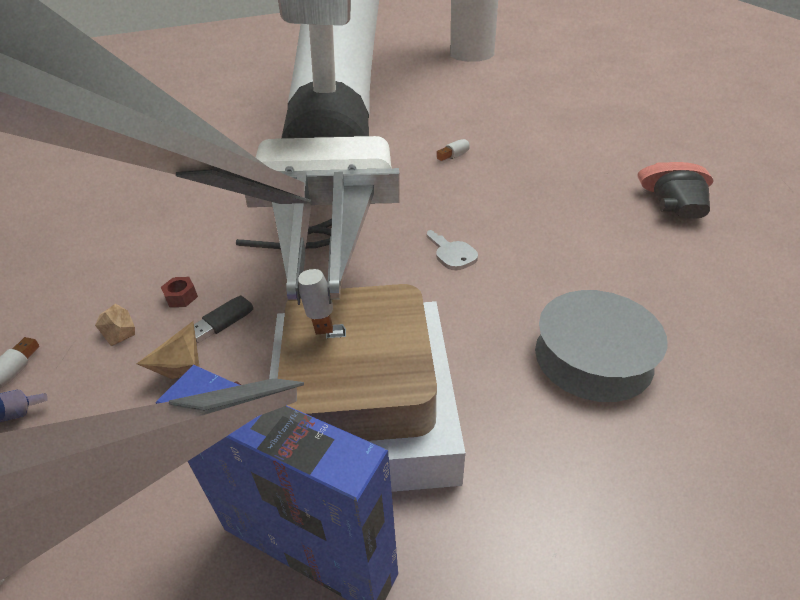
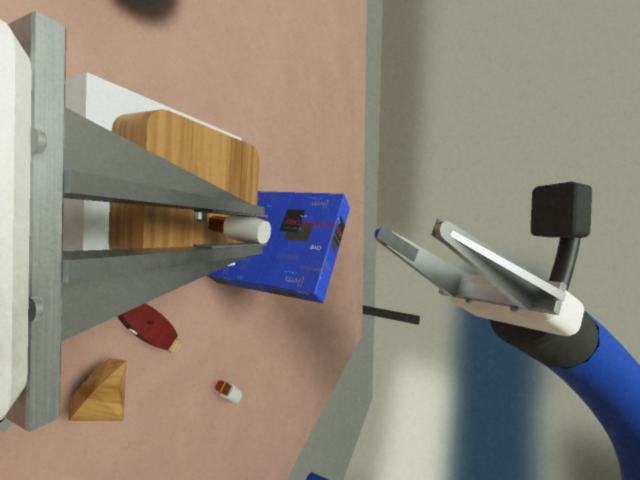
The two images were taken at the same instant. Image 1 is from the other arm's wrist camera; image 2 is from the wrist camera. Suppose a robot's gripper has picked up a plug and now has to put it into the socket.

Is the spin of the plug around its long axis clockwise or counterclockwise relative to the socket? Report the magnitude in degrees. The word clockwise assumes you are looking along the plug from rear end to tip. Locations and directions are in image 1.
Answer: Clockwise, 1°

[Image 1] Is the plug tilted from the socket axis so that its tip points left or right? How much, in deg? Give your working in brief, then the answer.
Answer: Tip at (324, 328)
30 mm back along its center line: (311, 280)
If it were straight, that would be at (316, 280)
The difference has a component of 4.7 px left
At about 2.31 px/mm, that's 4.7 / 2.31 = 2.0 mm
Its rear end leans asin(2.0 / 30) = 4° that way, so its tip points right
Answer: Right, 4°

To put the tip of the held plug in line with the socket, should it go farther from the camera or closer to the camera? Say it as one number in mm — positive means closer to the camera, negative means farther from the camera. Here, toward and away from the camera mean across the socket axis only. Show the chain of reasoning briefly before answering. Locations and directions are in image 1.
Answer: Image 1: tip at (324, 328), socket at (336, 331)
Image 2: tip at (213, 223), socket at (201, 213)
Let g be the gap along the axis, d the offset away from image 1's camera, and s the offset to the right in image 1
s ≈ -5.2 mm
In image 1 it looks 1.9 mm out along the axis: 0.71 g + 0.7 d + 0.01 s = 1.9
In image 2 it looks 6.2 mm out along the axis: 0.7 g - 0.71 d - 0.1 s = 6.2
Solving: g = 5.4 mm, d = -2.7 mm
Answer: -2.7
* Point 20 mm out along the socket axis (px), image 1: (331, 300)
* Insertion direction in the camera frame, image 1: [0.04, 0.73, 0.68]
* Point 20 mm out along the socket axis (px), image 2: (231, 215)
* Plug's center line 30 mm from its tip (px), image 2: (261, 231)
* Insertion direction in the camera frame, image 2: [-0.90, -0.09, 0.42]
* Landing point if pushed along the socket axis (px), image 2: (205, 222)
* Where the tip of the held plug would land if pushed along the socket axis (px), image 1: (326, 336)

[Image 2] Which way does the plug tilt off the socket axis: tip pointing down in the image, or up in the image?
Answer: Up

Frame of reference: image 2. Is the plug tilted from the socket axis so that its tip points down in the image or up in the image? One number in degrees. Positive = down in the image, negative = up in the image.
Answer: -4
